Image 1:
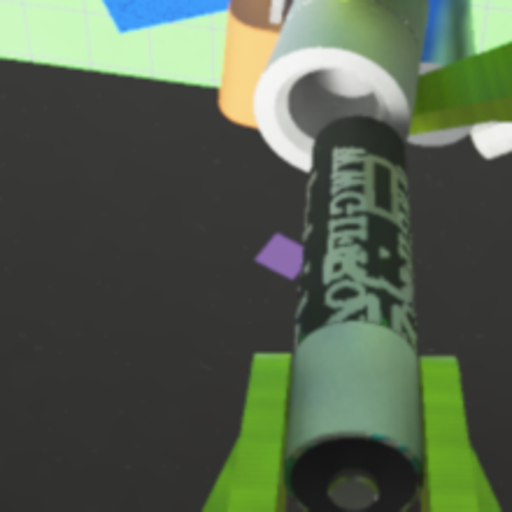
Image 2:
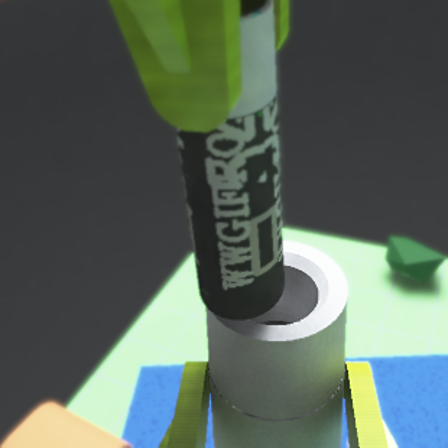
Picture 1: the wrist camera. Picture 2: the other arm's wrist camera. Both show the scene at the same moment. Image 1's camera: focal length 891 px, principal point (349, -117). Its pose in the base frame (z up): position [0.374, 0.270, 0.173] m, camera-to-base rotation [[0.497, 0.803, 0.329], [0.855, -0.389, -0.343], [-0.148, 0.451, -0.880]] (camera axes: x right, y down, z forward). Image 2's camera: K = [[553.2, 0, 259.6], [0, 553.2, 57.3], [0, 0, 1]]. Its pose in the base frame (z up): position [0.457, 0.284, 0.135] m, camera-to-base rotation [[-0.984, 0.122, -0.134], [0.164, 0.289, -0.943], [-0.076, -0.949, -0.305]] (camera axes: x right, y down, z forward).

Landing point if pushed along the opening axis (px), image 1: (361, 141)
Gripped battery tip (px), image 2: (241, 284)
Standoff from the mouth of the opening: 2.6 mm
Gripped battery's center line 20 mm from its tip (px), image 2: (233, 189)
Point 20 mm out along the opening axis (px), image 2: (274, 182)
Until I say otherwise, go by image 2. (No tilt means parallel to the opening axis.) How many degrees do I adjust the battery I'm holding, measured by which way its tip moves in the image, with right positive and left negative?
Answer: -2°
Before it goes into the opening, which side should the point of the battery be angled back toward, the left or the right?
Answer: It should be angled back toward the left.
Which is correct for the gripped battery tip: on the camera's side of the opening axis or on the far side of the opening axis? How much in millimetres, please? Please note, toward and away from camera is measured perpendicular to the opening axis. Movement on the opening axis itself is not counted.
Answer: 2.8 mm to the camera's side
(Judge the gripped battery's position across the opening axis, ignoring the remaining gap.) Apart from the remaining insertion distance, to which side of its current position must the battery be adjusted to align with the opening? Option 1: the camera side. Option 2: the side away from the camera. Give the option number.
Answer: 2
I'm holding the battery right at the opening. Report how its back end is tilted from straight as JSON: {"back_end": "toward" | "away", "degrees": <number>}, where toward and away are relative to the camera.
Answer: {"back_end": "toward", "degrees": 8}
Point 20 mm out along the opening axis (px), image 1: (303, 210)
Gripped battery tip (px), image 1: (358, 152)
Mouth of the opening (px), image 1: (331, 115)
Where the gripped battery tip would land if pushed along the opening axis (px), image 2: (242, 297)
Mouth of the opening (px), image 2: (275, 284)
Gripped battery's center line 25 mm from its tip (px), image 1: (356, 283)
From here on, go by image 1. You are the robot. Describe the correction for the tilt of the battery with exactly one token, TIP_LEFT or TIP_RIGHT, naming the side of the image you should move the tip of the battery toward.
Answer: TIP_RIGHT
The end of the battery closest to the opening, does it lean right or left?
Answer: It leans left.
